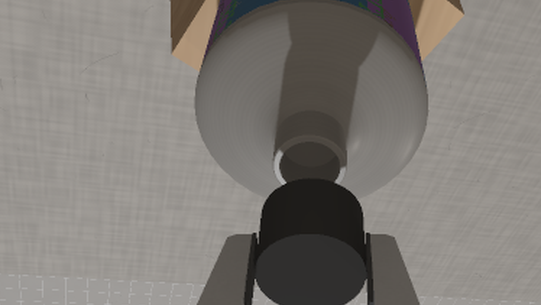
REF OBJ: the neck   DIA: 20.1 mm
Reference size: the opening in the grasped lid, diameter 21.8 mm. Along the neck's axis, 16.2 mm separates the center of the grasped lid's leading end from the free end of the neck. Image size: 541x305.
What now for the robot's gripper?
Shift the grasped lid 1.1 mm left and 4.1 mm toward the camera. Then slide it straight on.

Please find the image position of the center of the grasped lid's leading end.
(312, 218)

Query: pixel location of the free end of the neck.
(309, 167)

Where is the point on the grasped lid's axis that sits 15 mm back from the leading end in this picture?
(311, 259)

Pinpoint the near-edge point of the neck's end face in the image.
(310, 137)

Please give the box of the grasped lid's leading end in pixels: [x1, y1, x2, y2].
[261, 177, 363, 255]

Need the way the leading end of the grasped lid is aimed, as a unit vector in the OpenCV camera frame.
[0.00, -0.69, 0.72]

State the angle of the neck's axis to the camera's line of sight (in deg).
36

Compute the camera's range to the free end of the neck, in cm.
18.1 cm

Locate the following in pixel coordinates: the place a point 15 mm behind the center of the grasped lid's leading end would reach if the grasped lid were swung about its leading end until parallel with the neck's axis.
(311, 259)

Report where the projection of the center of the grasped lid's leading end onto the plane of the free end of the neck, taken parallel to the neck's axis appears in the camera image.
(313, 179)
